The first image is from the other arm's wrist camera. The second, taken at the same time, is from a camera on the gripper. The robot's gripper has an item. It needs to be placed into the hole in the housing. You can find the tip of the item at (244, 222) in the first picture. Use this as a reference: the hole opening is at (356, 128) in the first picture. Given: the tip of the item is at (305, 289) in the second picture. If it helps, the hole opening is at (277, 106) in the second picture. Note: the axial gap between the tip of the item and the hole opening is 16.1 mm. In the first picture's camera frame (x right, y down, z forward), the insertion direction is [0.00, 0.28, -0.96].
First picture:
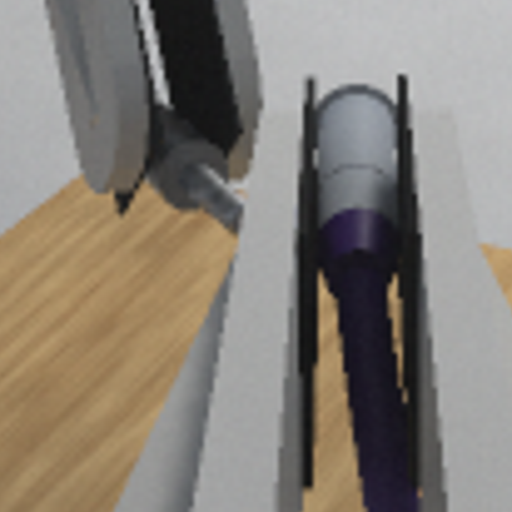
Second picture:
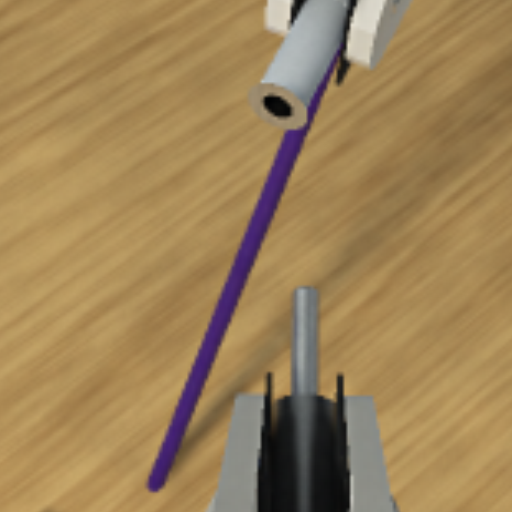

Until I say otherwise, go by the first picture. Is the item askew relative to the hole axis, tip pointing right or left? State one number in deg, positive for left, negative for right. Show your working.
Tip at (244, 222)
20 mm back along its center line: (188, 171)
If it were straight, that would be at (252, 154)
The difference has a component of 62.3 px left
At about 8.4 px/mm, that's 62.3 / 8.4 = 7.4 mm
Its rear end leans asin(7.4 / 20) = 22° that way, so its tip points right
Final answer: -22
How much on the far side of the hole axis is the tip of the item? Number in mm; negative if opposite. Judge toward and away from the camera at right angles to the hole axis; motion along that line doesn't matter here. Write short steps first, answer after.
The first picture: tip at (244, 222), hole at (356, 128)
The second picture: tip at (305, 289), hole at (277, 106)
Let g be the gap along the axis, d the offset away from the first picture's camera, and s the offset to the right in the first picture
s ≈ -11.2 mm
In the first picture it looks -10.2 mm out along the axis: 0.36 g - 0.93 d - 0.07 s = -10.2
In the second picture it looks 21.1 mm out along the axis: 0.81 g + 0.56 d + 0.18 s = 21.1
Solving: g = 16.1 mm, d = 18.0 mm
Final answer: 18.0
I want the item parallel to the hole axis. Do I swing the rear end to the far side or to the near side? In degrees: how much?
6° to the near side
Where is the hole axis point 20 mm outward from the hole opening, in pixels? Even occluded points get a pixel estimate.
(356, 62)
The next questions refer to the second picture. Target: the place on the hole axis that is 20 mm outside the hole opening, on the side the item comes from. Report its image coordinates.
(220, 213)
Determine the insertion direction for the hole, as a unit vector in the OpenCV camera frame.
[0.39, -0.79, 0.47]
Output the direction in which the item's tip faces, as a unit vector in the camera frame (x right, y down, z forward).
[0.02, -0.91, 0.42]
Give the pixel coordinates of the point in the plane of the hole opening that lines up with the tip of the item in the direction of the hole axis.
(346, 205)
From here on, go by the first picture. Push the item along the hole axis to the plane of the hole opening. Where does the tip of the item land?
(236, 285)
